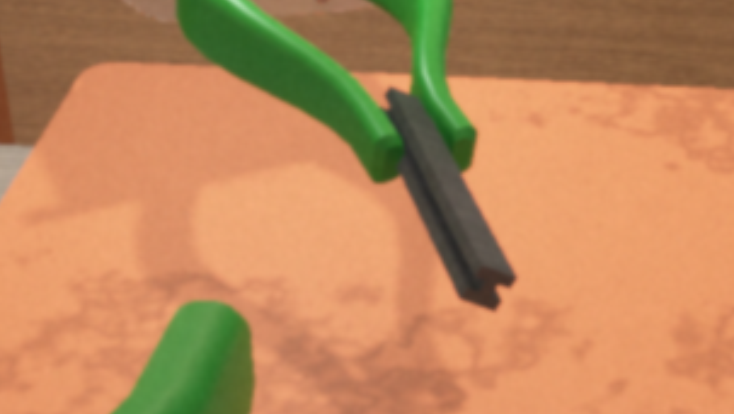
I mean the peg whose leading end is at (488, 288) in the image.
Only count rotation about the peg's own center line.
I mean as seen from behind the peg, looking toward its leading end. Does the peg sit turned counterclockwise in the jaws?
Yes
